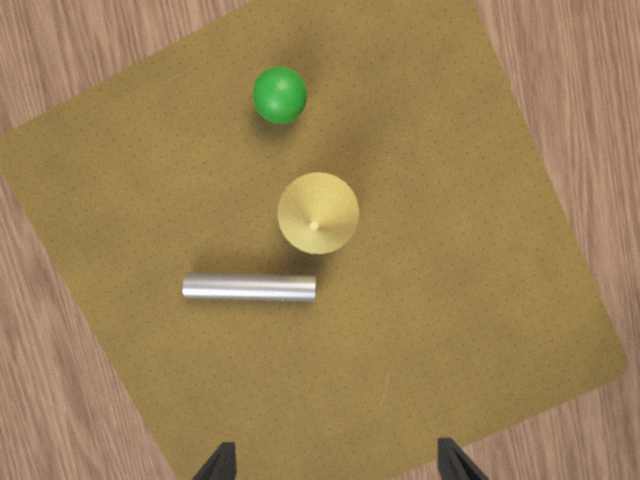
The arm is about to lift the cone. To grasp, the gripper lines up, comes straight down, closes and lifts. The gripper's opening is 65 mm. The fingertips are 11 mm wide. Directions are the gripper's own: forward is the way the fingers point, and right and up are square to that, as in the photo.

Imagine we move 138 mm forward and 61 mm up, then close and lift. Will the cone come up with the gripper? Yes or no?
Yes

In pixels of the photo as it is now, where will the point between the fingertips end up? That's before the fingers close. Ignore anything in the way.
[329, 226]

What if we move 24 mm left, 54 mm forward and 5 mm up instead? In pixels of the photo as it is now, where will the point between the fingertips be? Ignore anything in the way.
[279, 372]

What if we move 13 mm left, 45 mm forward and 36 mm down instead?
[307, 470]
